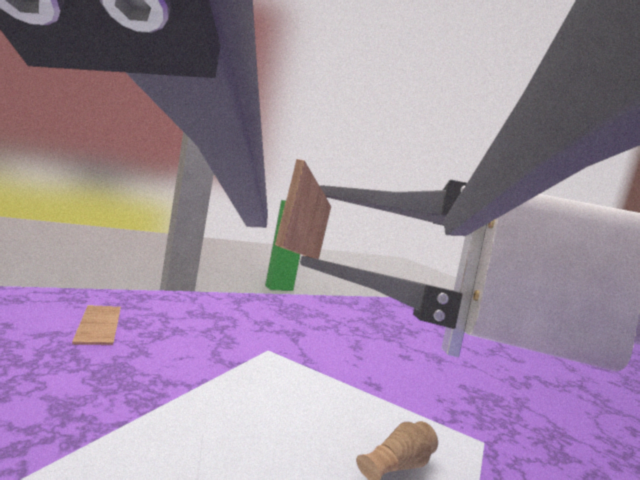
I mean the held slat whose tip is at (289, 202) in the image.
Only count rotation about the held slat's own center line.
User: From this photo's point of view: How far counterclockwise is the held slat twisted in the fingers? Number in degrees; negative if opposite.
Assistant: 0

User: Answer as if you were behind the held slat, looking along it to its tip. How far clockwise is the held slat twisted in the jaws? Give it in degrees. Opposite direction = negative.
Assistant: 0
